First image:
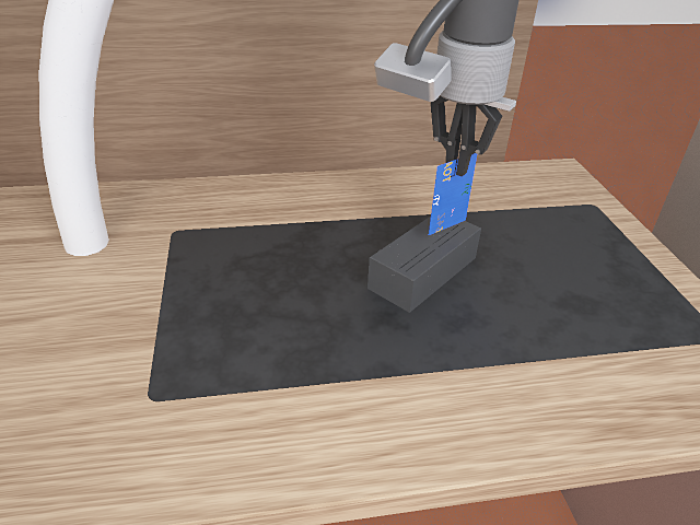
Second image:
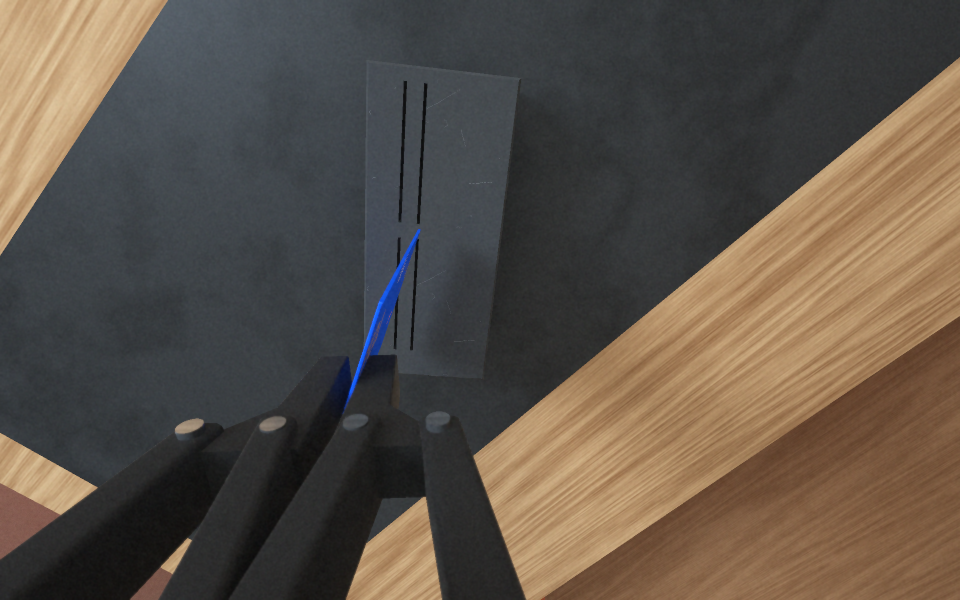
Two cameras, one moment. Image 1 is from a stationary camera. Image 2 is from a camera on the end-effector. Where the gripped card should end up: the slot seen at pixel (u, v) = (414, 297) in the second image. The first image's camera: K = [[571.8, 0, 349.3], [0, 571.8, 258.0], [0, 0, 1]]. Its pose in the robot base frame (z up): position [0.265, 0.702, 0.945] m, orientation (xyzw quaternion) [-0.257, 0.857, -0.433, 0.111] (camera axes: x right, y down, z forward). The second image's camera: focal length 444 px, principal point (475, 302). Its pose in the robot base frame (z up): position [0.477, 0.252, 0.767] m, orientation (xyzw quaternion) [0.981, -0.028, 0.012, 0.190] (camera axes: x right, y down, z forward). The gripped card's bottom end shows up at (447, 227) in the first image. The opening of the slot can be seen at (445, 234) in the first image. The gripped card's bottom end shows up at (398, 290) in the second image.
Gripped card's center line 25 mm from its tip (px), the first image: (450, 208)
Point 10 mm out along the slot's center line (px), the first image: (447, 227)
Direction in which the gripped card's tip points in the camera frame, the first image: [-0.02, 0.78, 0.63]
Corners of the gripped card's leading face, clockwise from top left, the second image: (417, 231), (419, 232), (381, 343), (379, 342)
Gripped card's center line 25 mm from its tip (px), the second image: (389, 311)
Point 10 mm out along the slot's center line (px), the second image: (412, 305)
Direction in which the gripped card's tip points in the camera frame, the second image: [-0.02, -0.34, 0.94]
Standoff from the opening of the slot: 0.0162 m
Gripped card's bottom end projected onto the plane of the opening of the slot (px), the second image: (403, 277)
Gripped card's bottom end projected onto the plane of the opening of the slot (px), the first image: (445, 239)
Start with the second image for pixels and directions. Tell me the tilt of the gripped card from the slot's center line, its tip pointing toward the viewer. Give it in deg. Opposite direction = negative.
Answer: -2
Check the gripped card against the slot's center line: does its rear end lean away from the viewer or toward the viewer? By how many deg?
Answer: Toward, 2°
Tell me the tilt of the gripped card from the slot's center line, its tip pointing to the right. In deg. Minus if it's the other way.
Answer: 1
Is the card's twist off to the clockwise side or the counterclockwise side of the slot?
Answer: clockwise
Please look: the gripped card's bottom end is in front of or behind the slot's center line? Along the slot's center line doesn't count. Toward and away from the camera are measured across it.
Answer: In front
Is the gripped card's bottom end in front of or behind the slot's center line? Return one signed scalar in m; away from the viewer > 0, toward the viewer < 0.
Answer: -0.0076
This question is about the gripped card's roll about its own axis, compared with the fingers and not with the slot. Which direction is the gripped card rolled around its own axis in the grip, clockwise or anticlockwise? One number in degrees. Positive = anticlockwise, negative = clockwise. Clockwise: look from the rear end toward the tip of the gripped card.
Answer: -22
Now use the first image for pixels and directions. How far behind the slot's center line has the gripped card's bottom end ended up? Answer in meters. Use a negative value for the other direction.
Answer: -0.0105
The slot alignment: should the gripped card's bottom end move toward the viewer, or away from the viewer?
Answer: Away
